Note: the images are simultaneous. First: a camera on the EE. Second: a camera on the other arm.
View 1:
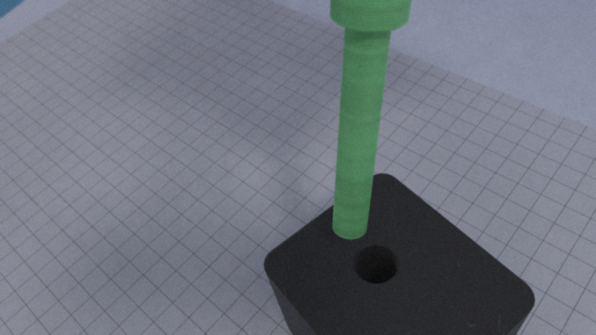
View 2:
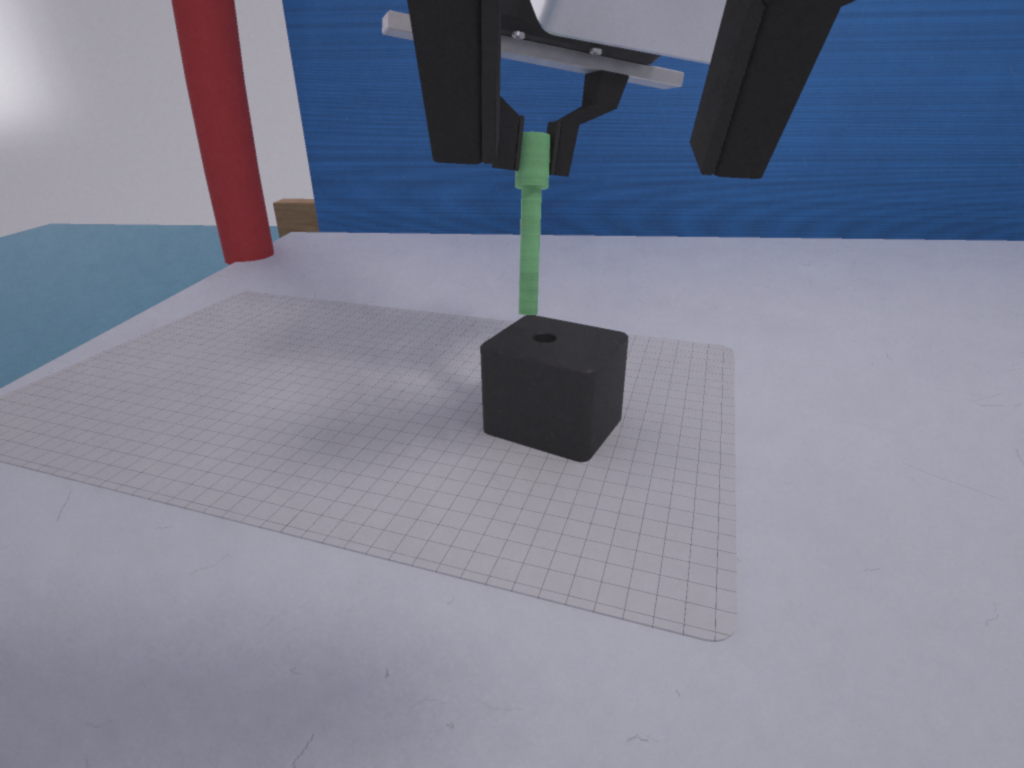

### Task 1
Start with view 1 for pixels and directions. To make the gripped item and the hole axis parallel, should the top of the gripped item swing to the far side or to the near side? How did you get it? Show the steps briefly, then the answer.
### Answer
If it were straight, the gripped item would be seen about 32° from end-on
It's seen about 45° from end-on
Its top leans 45 - 32 = 13° to the far side, so its leading end points to the near side
Answer: Near side
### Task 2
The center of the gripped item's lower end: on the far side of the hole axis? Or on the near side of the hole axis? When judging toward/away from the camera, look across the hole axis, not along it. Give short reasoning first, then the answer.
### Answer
View 1: leading end at [349, 226], hole at [376, 262]
View 2: leading end at [528, 314], hole at [544, 337]
Let g be the gap along the axis, d the offset away from view 1's camera, and s the offset to the right in view 1
s ≈ -6.4 mm
In view 1 it looks 9.2 mm out along the axis: 0.46 g + 0.89 d + 0.05 s = 9.2
In view 2 it looks 10.7 mm out along the axis: 0.92 g + 0.36 d + 0.16 s = 10.7
Solving: g = 10.7 mm, d = 5.2 mm
Answer: Far side
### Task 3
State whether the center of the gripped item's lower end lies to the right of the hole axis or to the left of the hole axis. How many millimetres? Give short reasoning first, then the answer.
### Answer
Leading end at [349, 226], hole at [376, 262]
Gap along the axis ≈ 10.7 mm
Pushed straight in, it lands at [351, 246]
Its miss has a component of 23.5 px left
Scale that way ≈ 3.66 px/mm
Offset = 23.5 / 3.66 = 6.4 mm
Answer: Left, 6.4 mm
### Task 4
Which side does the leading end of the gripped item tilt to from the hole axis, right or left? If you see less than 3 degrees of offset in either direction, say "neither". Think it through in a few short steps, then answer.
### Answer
Leading end at [349, 226]
50 mm back along its center line: [366, 47]
If it were straight, that would be at [335, 82]
The difference has a component of 32.4 px right
At about 5.31 px/mm, that's 32.4 / 5.31 = 6.1 mm
Its top leans asin(6.1 / 50) = 7° that way, so its leading end points left
Answer: Left
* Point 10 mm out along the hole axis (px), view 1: [375, 244]
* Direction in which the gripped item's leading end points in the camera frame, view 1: [0.00, 0.78, 0.62]
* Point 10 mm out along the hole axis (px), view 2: [545, 317]
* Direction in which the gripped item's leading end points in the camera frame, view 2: [-0.02, 0.98, 0.22]
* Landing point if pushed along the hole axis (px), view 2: [527, 335]
